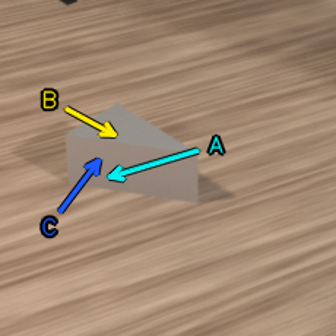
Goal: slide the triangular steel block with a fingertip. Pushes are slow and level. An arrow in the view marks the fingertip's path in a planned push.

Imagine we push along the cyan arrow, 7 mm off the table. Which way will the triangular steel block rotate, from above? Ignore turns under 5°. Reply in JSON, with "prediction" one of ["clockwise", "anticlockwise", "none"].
{"prediction": "clockwise"}
